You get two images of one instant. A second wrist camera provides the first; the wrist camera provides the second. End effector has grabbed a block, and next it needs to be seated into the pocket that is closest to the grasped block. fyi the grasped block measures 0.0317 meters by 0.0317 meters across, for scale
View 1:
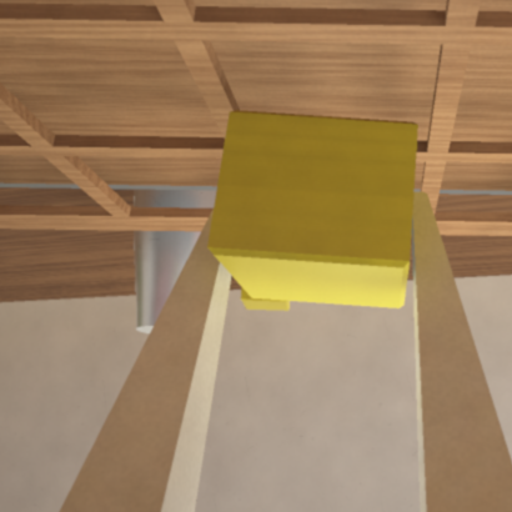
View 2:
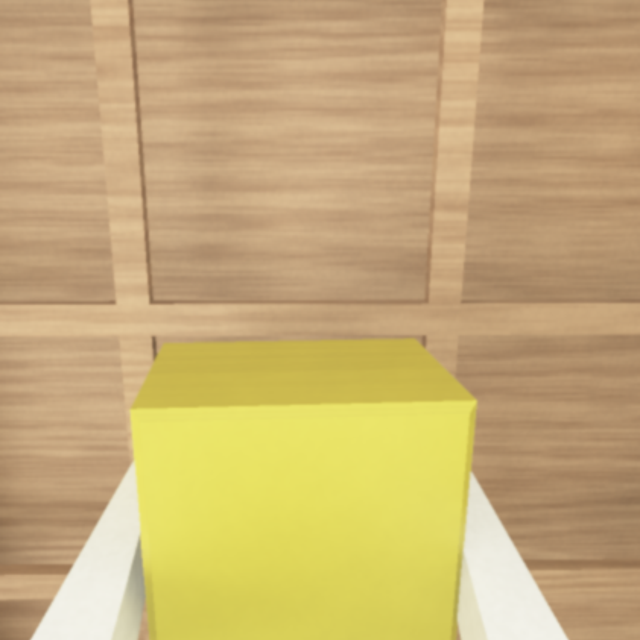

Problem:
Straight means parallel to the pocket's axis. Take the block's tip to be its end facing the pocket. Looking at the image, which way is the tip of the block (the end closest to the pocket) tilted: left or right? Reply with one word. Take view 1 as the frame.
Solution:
right

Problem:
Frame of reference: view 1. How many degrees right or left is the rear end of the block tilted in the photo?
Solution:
3° left.

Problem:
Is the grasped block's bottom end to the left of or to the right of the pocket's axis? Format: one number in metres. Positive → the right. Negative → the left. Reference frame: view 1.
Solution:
0.0004

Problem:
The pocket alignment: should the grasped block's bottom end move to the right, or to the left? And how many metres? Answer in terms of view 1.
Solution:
left, 0.0004 m

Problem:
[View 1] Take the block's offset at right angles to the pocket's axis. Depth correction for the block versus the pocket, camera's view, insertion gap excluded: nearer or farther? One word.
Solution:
nearer

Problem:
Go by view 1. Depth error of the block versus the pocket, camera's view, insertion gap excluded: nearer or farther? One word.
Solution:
farther

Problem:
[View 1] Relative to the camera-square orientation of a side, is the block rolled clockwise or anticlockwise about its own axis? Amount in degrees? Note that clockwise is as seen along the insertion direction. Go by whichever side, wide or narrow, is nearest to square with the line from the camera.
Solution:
anticlockwise, 7°

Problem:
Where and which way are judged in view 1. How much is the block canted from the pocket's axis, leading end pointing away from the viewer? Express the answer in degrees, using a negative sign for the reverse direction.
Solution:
0

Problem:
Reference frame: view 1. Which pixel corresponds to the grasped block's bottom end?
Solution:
(331, 155)

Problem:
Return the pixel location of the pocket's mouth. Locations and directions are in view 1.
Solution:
(332, 105)

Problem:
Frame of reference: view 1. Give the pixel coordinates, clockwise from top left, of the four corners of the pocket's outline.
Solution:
(201, 40), (443, 44), (427, 152), (250, 149)

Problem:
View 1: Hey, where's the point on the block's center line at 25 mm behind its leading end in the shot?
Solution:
(318, 281)

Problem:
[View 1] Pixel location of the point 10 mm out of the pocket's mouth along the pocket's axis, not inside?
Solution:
(329, 153)

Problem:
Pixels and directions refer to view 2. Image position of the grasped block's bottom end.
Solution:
(291, 453)

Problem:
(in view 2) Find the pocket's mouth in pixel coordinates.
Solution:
(290, 461)

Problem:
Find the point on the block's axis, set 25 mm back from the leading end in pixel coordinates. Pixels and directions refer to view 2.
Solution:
(306, 557)

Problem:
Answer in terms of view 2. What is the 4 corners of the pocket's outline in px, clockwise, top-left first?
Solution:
(151, 336), (426, 335), (412, 571), (168, 573)

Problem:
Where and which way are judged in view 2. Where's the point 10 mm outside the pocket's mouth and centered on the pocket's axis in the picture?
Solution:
(290, 492)

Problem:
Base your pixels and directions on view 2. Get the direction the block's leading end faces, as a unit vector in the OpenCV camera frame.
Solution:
[-0.07, -0.30, 0.95]

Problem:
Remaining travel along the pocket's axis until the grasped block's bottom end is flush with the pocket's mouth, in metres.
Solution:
0.0080 m

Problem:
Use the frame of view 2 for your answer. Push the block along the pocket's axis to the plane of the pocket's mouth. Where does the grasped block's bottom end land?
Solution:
(290, 430)

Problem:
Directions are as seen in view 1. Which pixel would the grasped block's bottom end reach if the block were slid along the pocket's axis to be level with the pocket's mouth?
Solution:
(333, 118)
